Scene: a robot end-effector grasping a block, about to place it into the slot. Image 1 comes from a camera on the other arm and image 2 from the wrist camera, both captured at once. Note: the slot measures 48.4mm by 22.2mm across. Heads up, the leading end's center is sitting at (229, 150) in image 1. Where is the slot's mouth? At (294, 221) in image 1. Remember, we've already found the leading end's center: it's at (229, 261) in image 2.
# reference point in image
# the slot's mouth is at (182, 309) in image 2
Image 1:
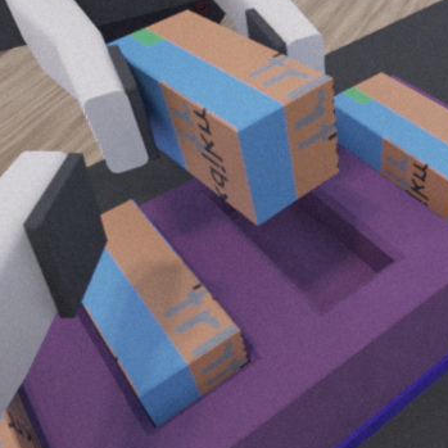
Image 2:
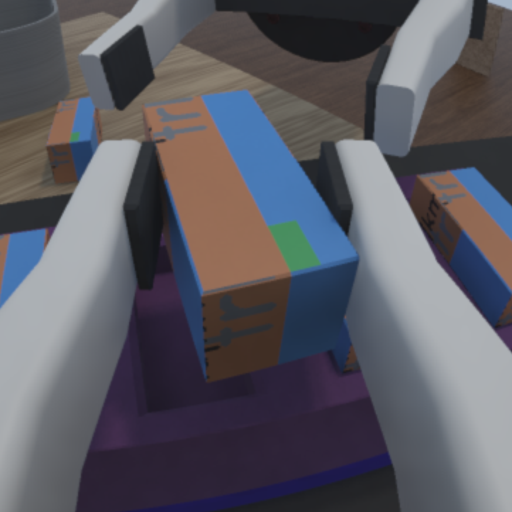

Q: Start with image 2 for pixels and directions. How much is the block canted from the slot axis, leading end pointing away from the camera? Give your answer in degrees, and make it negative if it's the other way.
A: 3
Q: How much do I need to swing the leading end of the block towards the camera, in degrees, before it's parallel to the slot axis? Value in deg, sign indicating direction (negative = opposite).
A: 3
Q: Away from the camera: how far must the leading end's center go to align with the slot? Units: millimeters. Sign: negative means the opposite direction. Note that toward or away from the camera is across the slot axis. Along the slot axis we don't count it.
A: 8
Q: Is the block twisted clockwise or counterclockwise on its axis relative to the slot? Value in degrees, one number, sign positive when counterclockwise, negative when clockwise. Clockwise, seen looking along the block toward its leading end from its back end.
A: 4
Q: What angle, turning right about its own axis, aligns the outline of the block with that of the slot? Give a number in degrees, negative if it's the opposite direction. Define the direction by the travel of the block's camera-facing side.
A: -4
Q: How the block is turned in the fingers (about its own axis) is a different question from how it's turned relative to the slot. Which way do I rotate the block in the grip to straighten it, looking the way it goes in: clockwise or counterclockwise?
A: clockwise
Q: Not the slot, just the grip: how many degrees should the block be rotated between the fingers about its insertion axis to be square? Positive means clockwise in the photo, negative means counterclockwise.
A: 17°
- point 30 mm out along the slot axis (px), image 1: (284, 123)
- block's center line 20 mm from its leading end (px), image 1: (210, 69)
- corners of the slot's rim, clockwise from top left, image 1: (207, 192), (274, 156), (395, 256), (321, 307)
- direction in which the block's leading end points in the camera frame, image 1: [0.10, 0.70, 0.70]
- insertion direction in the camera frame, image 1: [0.07, 0.68, 0.73]
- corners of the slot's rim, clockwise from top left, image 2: (127, 245), (210, 233), (256, 389), (146, 408)
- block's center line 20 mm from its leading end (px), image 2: (230, 175)
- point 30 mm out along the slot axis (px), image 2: (170, 205)
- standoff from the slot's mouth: 22 mm
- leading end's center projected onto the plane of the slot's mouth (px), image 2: (230, 333)
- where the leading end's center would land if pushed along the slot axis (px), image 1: (243, 219)
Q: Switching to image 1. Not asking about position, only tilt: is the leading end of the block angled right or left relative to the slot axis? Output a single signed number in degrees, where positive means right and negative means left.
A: 2
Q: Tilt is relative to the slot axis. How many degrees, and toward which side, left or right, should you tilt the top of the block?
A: 2 degrees, right
